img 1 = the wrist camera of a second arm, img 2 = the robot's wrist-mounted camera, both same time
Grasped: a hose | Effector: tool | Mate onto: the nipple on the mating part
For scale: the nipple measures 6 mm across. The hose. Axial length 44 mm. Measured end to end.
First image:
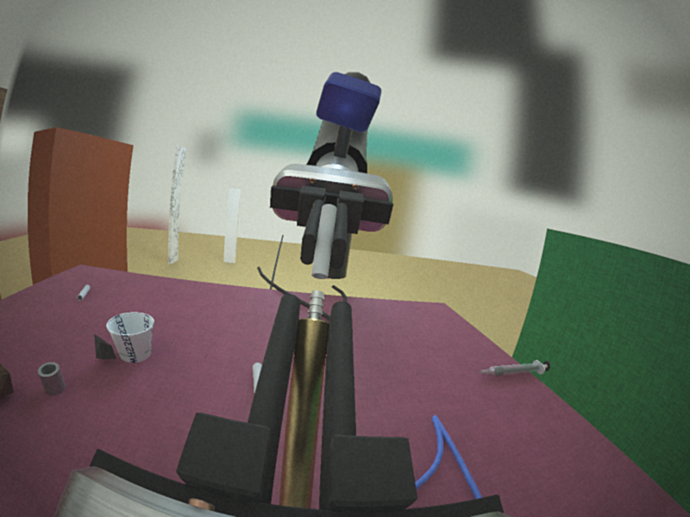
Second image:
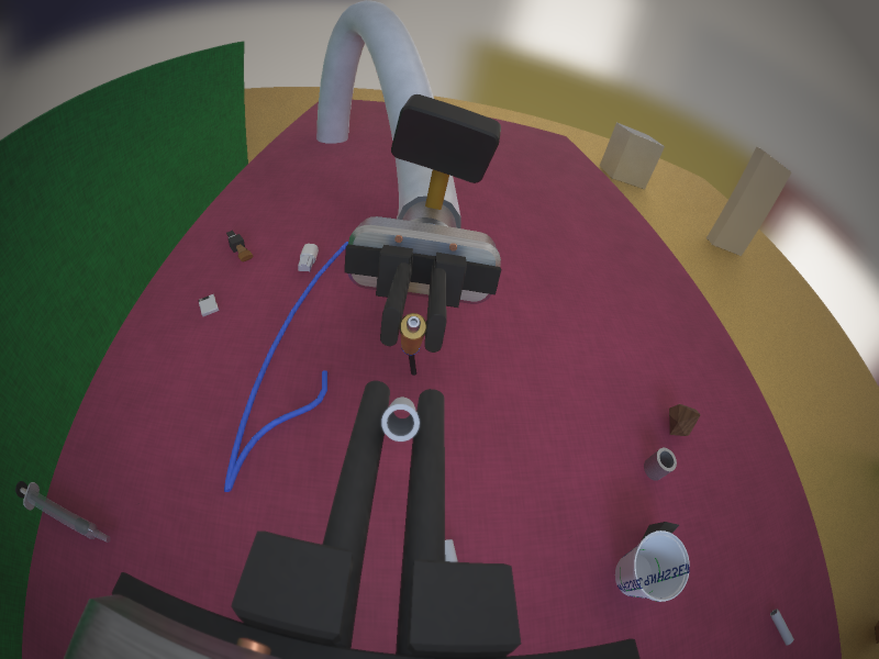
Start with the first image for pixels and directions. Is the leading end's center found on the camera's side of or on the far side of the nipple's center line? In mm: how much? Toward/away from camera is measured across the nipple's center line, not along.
34.8 mm to the far side
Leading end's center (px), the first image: (319, 276)
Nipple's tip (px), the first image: (317, 292)
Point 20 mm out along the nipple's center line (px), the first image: (324, 247)
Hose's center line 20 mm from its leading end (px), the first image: (324, 243)
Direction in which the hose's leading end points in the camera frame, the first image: [-0.09, 0.92, -0.39]
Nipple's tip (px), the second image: (413, 321)
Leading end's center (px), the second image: (402, 409)
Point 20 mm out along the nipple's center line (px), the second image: (415, 312)
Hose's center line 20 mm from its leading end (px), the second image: (401, 414)
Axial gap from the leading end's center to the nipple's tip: 19.1 mm
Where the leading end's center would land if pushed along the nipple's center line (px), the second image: (402, 406)
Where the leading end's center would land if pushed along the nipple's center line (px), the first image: (314, 310)

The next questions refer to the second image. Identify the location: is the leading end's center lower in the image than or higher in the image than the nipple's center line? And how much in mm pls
34.5 mm lower

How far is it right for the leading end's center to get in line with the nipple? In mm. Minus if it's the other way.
4.2
